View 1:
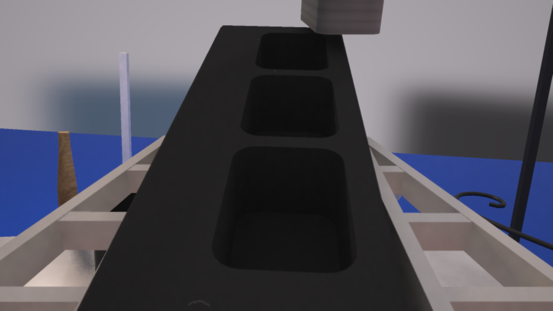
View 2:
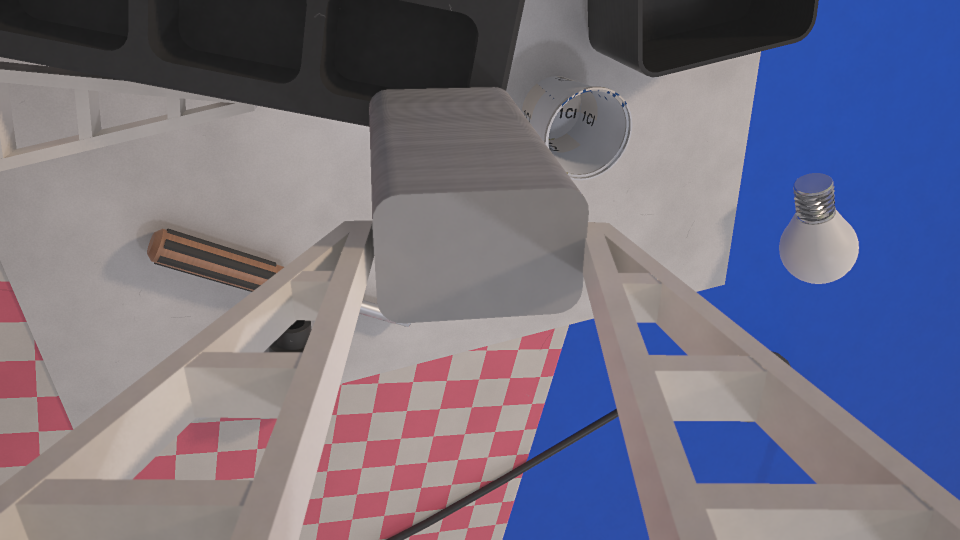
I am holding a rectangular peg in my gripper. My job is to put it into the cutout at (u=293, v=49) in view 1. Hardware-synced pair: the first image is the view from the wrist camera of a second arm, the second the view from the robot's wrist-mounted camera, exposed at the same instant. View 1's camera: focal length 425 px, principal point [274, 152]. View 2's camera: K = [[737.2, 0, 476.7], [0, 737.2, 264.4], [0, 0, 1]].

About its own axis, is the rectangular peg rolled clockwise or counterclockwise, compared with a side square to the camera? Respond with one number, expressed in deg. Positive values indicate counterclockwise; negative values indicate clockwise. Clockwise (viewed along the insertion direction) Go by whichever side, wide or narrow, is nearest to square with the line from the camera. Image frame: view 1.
16
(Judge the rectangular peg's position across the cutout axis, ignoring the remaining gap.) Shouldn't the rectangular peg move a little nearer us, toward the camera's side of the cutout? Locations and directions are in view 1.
Yes
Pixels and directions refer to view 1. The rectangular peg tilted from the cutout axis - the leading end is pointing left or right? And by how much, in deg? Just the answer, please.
0 degrees
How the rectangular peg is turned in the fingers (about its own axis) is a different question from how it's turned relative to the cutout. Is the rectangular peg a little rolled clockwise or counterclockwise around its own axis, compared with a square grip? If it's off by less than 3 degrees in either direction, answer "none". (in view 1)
none
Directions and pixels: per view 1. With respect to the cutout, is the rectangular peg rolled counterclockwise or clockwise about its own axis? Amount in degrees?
11 degrees counterclockwise
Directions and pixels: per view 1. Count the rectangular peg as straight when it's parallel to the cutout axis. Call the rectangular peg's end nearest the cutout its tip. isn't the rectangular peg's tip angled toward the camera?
yes
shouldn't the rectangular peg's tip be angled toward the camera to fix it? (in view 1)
no
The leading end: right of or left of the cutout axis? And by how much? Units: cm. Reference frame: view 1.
1.64 cm right
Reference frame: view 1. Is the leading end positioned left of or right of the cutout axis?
right
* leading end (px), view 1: [337, 25]
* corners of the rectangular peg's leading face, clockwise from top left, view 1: [298, 18], [353, 18], [383, 34], [317, 34]
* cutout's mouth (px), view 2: [398, 54]
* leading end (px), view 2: [441, 135]
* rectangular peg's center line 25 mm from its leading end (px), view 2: [452, 166]
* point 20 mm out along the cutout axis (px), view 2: [390, 68]
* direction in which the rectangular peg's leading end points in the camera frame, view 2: [-0.14, -0.44, 0.89]
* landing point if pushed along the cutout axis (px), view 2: [442, 130]
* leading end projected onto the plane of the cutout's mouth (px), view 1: [336, 38]
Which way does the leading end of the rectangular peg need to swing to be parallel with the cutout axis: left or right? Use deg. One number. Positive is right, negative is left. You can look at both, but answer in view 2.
7
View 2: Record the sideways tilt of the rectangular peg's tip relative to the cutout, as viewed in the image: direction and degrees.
Left, 7°
